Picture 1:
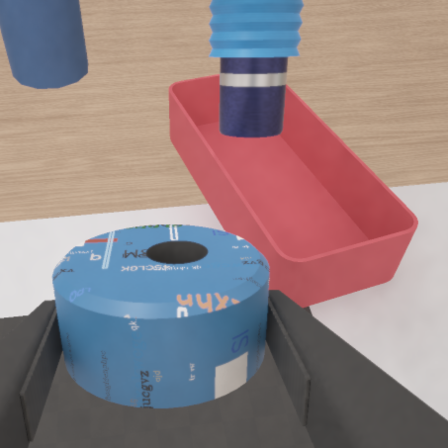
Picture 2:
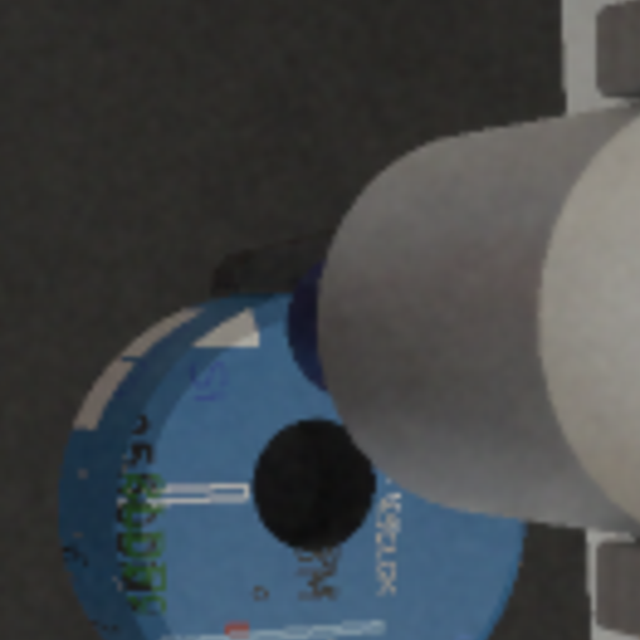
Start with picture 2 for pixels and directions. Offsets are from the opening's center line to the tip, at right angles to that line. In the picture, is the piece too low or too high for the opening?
It's too high in the picture.
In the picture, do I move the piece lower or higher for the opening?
Move it lower in the picture.
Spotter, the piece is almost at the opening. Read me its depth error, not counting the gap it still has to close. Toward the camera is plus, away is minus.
+8.2 mm
